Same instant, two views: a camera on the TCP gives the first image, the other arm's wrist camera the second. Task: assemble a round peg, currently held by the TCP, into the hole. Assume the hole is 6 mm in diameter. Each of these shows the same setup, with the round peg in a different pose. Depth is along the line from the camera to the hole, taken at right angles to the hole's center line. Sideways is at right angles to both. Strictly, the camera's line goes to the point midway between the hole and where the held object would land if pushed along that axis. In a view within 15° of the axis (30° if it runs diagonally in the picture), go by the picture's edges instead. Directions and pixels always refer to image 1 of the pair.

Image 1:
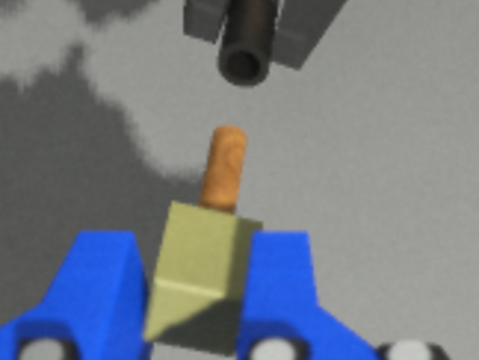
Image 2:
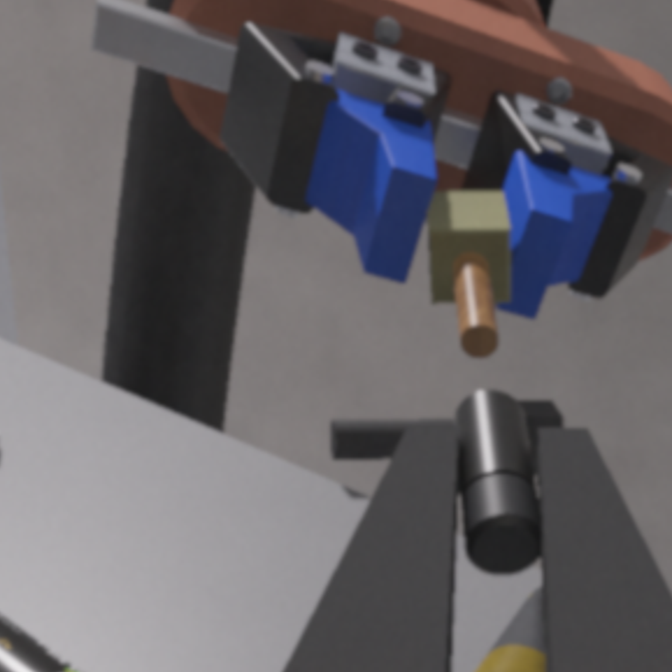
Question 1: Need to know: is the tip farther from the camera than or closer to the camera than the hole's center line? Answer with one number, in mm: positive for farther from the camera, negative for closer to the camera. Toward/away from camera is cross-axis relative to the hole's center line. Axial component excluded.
0.0
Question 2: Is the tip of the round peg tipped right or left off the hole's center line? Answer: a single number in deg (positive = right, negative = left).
0
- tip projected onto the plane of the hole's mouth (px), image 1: [243, 65]
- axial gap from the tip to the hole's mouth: 20.3 mm

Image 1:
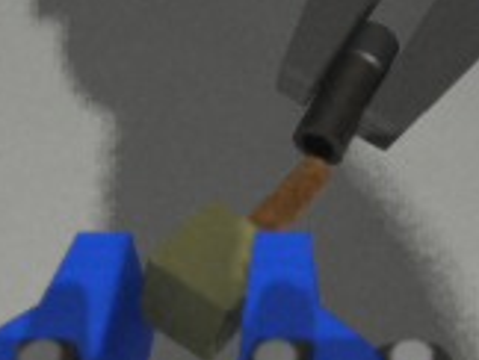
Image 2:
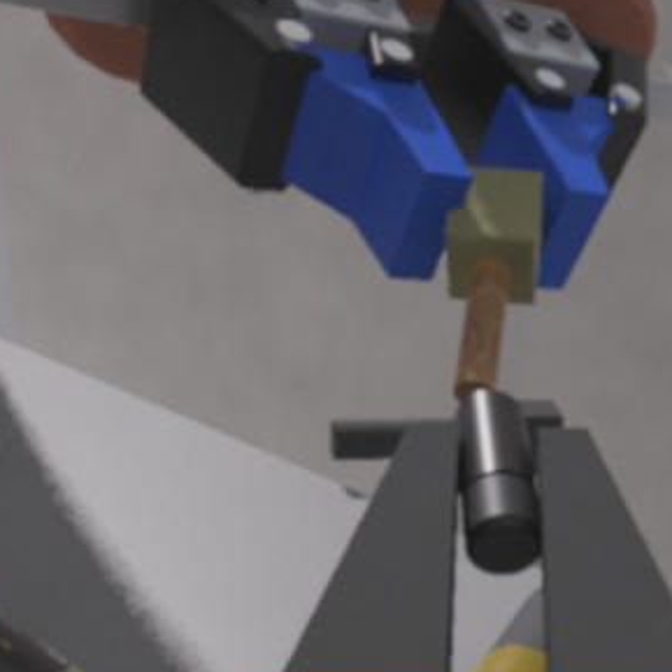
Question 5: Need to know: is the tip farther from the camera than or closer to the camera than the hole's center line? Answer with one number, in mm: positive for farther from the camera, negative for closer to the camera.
-0.8
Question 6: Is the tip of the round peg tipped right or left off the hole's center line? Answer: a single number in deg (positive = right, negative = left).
11
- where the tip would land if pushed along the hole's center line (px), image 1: [327, 148]
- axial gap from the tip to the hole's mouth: 5.2 mm
